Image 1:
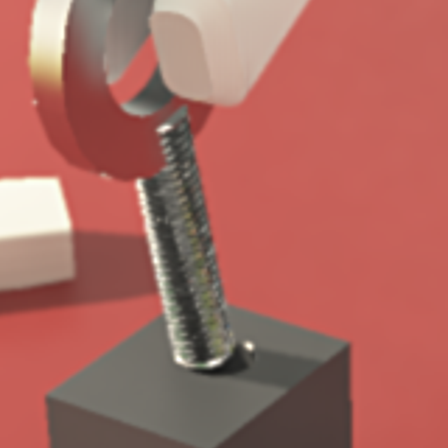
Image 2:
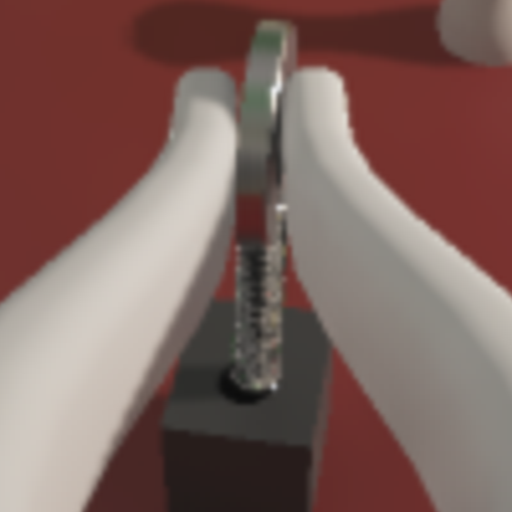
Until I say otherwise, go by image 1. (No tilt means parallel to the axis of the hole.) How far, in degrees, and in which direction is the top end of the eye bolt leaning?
6.8° to the left
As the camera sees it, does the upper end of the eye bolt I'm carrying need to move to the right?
Yes
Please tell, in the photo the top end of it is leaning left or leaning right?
left
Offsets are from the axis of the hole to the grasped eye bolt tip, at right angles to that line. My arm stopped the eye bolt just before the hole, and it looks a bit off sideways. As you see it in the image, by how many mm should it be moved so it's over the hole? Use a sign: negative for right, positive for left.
-1 mm
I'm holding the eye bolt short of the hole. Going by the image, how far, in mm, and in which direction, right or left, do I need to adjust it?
1 mm, right
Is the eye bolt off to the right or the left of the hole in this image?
The left
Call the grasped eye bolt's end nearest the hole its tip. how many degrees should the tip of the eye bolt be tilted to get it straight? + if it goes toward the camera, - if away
+8.2°
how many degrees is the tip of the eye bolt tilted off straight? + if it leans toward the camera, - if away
-8.2°
